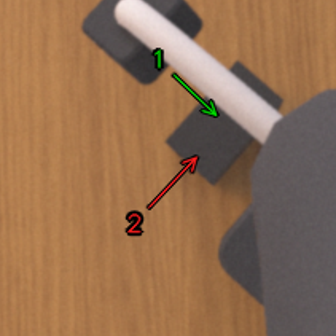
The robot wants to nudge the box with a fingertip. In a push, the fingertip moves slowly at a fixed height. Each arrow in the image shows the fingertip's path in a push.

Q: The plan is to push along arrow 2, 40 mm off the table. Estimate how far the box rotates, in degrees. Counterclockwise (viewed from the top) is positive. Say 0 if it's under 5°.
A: 0
